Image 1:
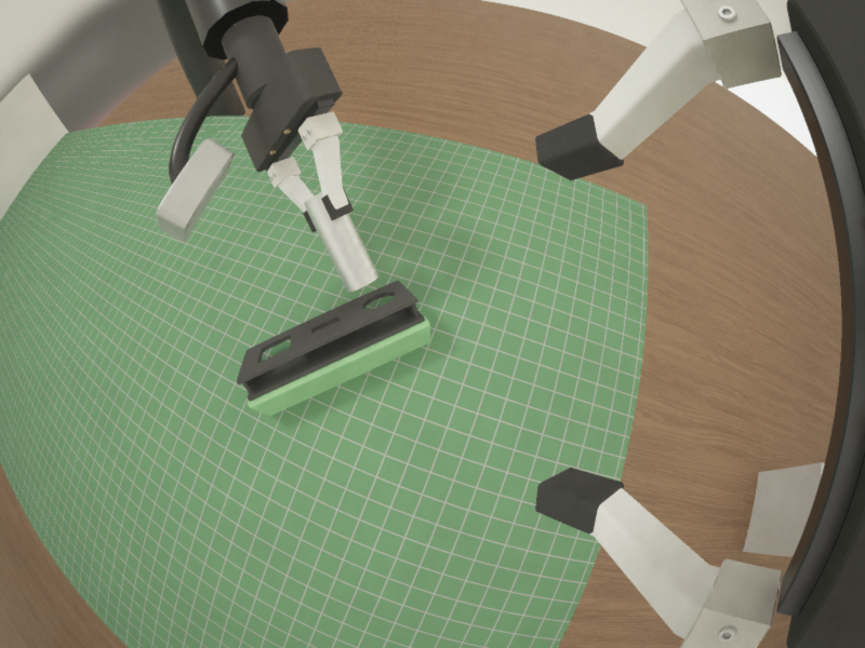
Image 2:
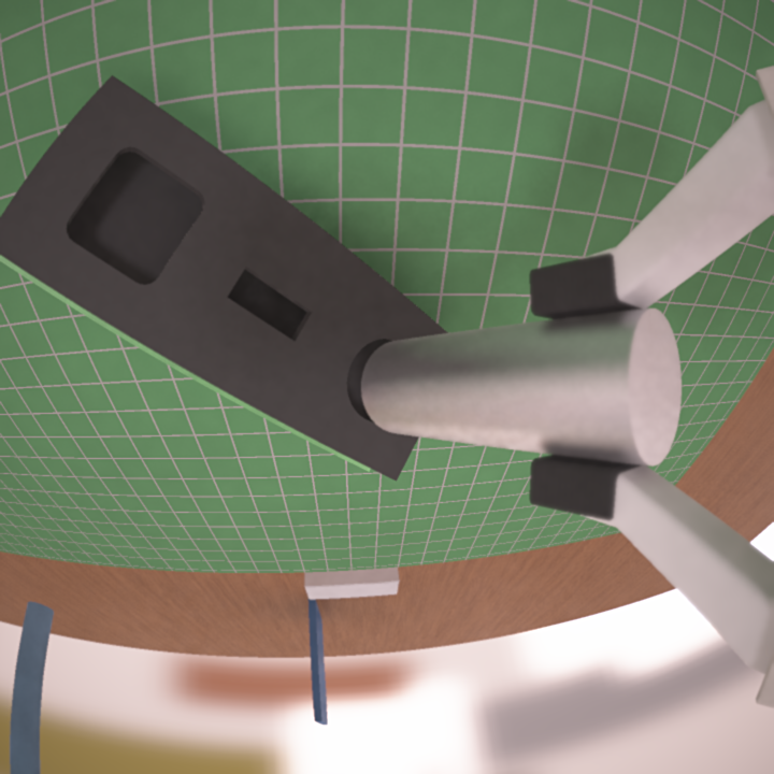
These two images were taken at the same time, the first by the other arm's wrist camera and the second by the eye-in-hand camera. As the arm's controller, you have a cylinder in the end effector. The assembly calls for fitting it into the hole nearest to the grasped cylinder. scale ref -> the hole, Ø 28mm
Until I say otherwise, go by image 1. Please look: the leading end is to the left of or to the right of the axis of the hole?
Left
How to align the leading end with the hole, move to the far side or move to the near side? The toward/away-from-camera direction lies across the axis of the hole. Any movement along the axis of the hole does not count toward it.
Far side
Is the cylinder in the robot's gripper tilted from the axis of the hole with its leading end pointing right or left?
Right
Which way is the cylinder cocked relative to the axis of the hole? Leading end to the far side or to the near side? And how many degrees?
Near side, 7 deg
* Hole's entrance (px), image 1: (378, 300)
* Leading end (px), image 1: (363, 283)
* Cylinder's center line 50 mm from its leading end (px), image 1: (334, 224)
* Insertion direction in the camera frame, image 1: [0.30, 0.84, 0.45]
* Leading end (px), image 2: (401, 387)
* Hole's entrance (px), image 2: (384, 381)
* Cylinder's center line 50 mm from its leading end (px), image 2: (545, 387)
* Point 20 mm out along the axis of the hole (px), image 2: (421, 390)
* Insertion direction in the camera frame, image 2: [-0.56, -0.14, 0.82]
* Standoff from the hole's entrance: 18.3 mm
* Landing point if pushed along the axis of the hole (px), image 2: (367, 378)
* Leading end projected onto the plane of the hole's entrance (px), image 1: (371, 304)
